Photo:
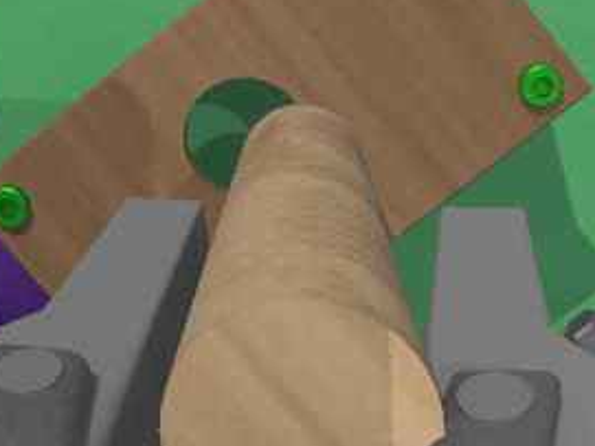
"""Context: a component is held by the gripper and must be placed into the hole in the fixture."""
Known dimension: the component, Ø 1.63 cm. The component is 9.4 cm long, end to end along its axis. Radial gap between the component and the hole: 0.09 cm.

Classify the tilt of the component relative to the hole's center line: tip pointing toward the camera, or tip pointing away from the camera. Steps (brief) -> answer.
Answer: If it were straight, the component would be seen about 17° from end-on
It's seen about 10° from end-on
Its rear end leans 17 - 10 = 7° toward the camera, so its tip points away from the camera
Answer: away
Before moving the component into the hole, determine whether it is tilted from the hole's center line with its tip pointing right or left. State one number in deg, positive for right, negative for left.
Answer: -1
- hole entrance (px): [246, 140]
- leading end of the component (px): [302, 165]
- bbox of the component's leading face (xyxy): [240, 104, 363, 225]
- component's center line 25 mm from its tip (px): [301, 202]
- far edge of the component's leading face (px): [285, 222]
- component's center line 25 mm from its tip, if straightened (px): [289, 229]
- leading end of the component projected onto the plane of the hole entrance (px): [307, 141]
